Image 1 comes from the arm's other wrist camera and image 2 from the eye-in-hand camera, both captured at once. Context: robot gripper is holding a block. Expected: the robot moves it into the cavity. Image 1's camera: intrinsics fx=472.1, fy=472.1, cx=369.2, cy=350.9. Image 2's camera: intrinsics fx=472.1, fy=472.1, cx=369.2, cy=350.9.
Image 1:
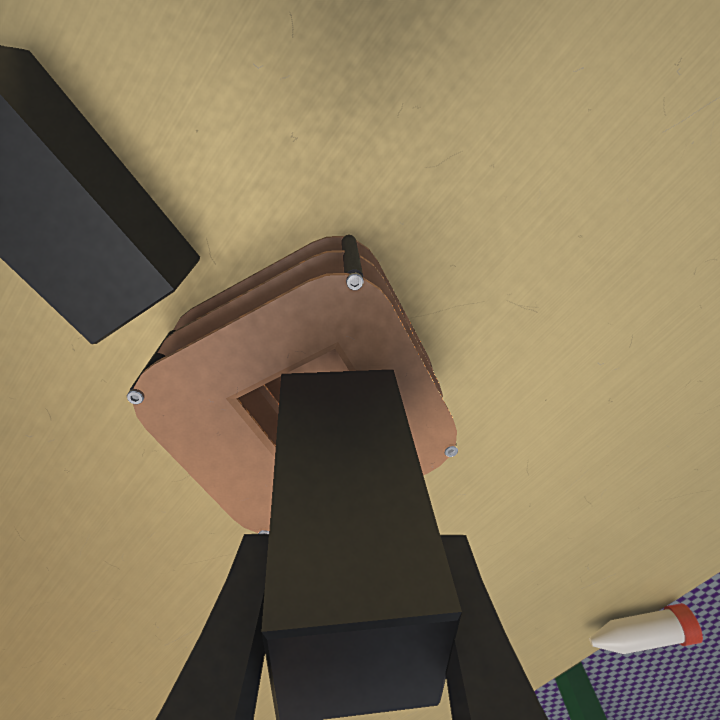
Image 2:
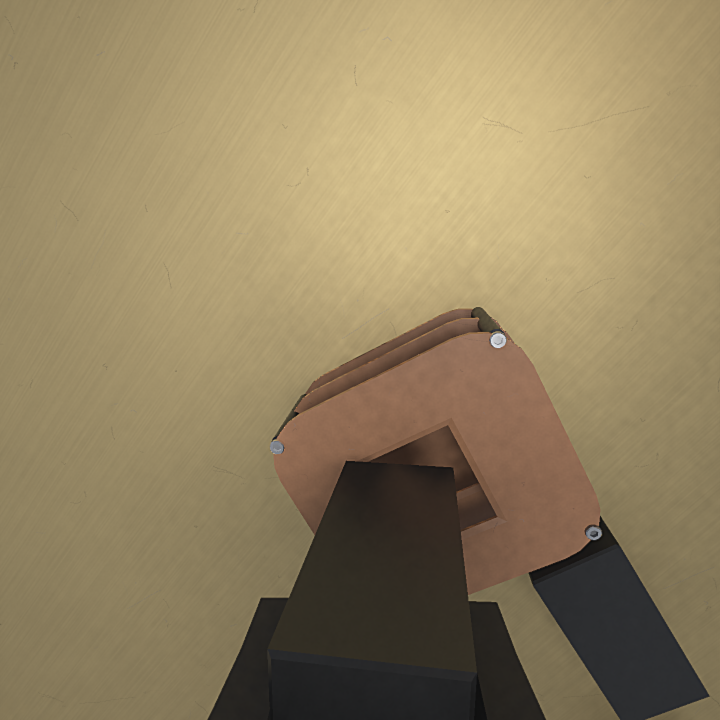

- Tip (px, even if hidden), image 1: [338, 413]
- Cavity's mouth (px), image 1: [314, 416]
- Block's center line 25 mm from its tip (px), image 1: [344, 477]
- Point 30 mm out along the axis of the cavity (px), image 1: [310, 488]
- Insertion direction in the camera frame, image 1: [-0.08, -0.47, 0.88]
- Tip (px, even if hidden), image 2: [397, 511]
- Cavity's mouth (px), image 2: [422, 495]
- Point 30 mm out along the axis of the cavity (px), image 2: [425, 565]
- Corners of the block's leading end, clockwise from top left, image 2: [349, 462], [450, 468], [446, 560], [348, 552]
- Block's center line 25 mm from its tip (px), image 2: [391, 565]
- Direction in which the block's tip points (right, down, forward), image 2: [0.12, -0.19, 0.97]
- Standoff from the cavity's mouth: 3.5 mm
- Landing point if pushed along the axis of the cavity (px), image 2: [398, 505]
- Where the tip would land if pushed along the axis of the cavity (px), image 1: [338, 406]
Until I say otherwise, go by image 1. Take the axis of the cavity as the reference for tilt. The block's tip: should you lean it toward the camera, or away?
away
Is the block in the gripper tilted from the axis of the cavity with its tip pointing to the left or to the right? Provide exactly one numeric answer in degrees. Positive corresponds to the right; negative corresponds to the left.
-2
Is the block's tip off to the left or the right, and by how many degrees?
The left, 2°
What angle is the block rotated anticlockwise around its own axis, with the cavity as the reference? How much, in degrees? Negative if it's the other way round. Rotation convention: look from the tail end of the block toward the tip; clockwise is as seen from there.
-29
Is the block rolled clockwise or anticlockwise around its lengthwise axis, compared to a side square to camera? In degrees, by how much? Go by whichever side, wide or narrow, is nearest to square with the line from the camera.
4 degrees clockwise
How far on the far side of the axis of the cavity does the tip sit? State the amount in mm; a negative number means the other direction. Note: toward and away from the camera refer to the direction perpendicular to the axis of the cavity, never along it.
-3.7
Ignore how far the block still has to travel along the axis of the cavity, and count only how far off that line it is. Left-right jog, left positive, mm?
7.1 mm
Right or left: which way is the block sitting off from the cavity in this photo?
right
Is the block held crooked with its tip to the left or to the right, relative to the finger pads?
Left
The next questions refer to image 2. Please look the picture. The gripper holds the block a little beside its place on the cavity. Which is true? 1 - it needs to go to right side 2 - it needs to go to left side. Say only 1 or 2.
1
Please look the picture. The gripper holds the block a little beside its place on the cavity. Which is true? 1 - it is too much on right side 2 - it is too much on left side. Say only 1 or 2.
2
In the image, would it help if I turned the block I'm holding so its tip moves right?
No
